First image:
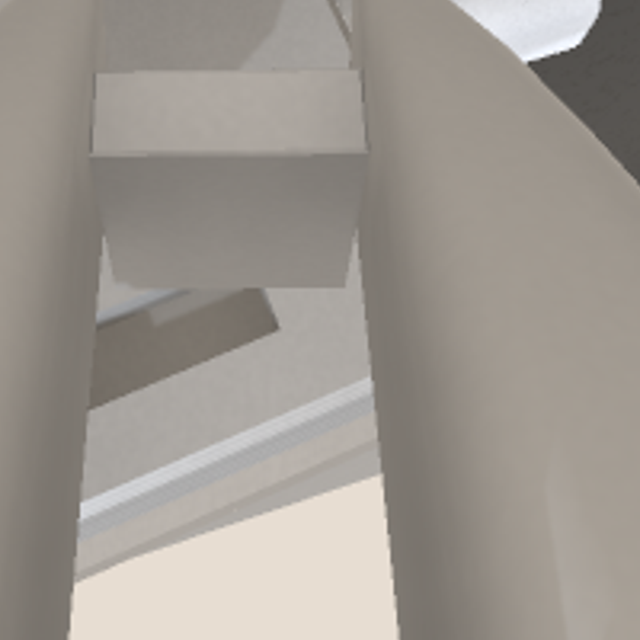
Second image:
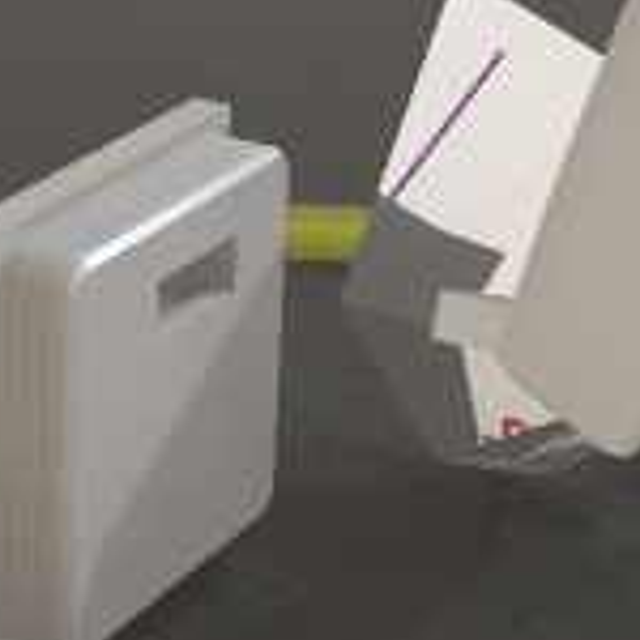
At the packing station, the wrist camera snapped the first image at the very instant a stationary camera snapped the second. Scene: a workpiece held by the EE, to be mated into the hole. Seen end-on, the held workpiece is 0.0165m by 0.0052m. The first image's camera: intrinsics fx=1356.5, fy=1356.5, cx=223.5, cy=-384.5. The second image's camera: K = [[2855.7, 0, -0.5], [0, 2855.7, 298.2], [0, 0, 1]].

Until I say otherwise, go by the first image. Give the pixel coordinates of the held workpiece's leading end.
[230, 251]

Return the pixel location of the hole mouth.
[172, 327]

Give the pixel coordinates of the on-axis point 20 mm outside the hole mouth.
[158, 259]

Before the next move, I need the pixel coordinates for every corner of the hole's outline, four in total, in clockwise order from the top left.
[64, 325], [250, 249], [280, 329], [88, 411]

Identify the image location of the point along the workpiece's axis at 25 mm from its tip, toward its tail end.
[228, 111]

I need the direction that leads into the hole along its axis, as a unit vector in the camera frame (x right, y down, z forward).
[0.03, 0.67, 0.74]

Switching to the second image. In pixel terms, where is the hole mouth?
[197, 288]

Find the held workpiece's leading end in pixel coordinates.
[464, 315]

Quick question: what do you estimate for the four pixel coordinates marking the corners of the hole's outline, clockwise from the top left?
[158, 282], [237, 233], [234, 293], [156, 345]

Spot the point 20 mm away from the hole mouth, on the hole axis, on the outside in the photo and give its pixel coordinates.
[353, 325]

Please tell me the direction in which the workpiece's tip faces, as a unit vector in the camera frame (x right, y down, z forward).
[-0.83, -0.22, 0.51]

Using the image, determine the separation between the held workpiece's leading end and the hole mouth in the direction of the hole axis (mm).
35 mm

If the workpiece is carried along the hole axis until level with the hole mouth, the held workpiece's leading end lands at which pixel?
[180, 250]

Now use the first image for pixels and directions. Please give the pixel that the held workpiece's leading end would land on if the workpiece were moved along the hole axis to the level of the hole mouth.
[240, 376]

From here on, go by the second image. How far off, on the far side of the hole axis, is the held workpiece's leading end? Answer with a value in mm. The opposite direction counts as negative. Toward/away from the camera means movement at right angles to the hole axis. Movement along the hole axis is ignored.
-7

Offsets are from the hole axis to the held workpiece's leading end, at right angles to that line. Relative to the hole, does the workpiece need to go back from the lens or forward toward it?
Back from the lens, 7 mm.

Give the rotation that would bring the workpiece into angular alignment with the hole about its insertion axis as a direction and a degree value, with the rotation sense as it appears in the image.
anticlockwise 20.2 deg

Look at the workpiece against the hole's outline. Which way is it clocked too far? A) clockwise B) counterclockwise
A
